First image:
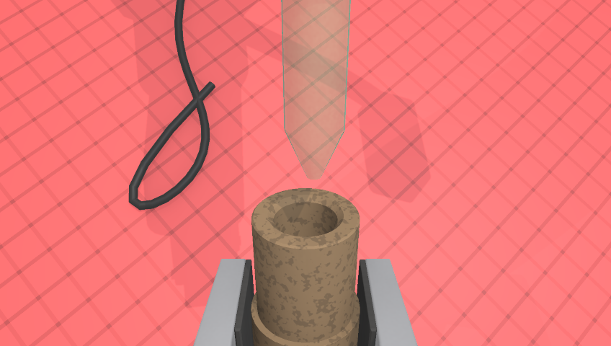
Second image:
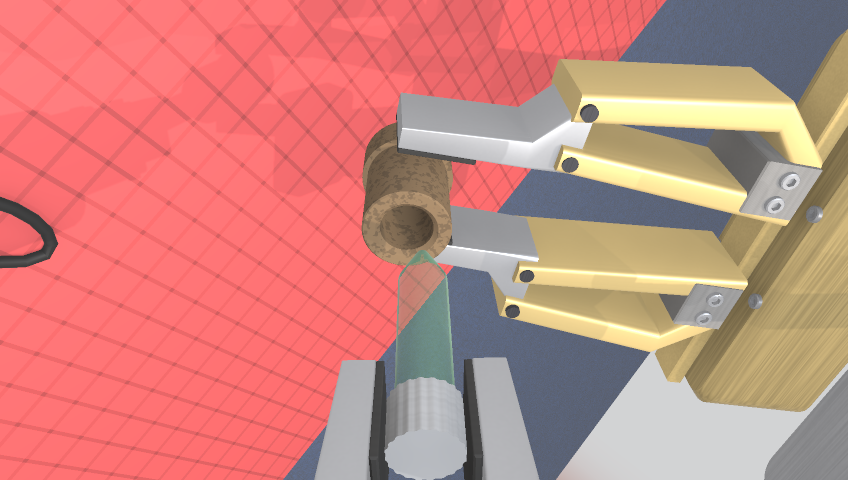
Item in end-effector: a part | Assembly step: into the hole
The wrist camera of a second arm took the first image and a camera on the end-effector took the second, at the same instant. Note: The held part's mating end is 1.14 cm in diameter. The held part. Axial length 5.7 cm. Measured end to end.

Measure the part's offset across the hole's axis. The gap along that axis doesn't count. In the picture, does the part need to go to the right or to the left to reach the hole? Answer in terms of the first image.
It needs to go to the left.
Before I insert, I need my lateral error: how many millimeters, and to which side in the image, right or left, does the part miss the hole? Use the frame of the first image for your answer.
1.7 mm, right
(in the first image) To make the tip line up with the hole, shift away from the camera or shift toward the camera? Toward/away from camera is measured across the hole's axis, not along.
Away
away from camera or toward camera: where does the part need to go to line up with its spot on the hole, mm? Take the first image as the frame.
away from camera, 3.6 mm
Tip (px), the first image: (313, 176)
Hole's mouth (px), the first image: (305, 214)
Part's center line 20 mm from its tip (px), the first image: (315, 77)
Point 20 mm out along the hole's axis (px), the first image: (305, 128)
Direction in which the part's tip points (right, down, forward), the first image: [0.00, 0.88, 0.47]
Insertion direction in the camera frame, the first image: [0.00, 0.88, 0.47]
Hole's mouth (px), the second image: (406, 230)
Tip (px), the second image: (422, 254)
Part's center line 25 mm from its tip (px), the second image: (423, 325)
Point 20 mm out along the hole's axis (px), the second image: (406, 280)
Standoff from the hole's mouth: 11.3 mm
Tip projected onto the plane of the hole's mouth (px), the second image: (421, 228)
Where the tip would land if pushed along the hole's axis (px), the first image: (313, 223)
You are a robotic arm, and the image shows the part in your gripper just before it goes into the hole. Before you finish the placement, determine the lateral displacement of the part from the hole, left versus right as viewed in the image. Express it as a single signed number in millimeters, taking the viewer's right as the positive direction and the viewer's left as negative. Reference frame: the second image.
+3.9 mm
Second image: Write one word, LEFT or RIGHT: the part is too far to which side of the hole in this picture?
RIGHT
